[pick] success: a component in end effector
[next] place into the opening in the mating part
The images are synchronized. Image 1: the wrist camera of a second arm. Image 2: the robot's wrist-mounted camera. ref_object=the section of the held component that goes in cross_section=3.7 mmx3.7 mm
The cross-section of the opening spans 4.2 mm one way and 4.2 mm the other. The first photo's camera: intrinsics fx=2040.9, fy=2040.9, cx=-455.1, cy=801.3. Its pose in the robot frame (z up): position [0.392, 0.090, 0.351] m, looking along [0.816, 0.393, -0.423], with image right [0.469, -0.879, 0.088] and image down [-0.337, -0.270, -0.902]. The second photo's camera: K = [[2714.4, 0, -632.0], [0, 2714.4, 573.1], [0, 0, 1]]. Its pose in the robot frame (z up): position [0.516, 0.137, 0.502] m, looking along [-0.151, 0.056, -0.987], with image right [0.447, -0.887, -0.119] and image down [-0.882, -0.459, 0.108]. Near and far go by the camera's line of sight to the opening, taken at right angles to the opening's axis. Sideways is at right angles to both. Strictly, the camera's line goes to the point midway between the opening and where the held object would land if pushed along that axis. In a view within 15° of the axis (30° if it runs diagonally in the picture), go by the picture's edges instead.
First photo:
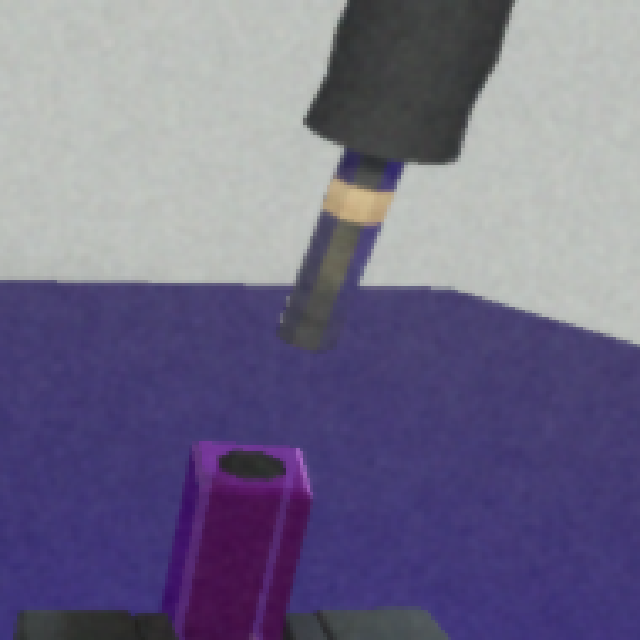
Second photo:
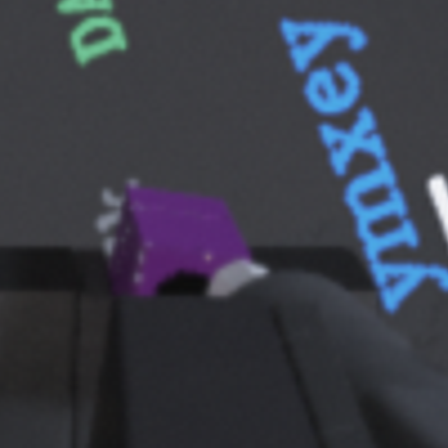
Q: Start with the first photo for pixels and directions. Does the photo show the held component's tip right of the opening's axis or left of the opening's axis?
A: Right
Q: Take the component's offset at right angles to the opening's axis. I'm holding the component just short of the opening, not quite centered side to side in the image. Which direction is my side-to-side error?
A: Rightward.
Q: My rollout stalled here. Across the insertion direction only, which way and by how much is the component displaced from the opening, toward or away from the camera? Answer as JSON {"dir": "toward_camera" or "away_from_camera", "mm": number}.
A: {"dir": "away_from_camera", "mm": 3}
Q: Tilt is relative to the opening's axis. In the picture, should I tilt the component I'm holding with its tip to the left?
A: No
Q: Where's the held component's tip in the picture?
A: [305, 339]
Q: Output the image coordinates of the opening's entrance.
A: [251, 465]
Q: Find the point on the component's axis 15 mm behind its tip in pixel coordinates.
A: [393, 104]
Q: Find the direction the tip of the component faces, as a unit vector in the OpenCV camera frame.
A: [-0.12, 0.79, 0.60]
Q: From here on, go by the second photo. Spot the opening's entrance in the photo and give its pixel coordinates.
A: [186, 302]
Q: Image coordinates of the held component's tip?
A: [238, 290]
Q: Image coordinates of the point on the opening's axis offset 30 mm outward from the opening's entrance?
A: [223, 412]
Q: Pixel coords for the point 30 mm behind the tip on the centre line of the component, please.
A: [371, 417]
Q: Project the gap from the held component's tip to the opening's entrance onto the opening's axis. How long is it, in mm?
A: 8 mm
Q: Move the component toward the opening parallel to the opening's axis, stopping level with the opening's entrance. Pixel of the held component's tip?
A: [228, 267]
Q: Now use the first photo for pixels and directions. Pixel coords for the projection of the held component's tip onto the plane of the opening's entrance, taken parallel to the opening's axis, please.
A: [281, 449]
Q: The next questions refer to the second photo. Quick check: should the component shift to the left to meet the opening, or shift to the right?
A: It should shift to the left.
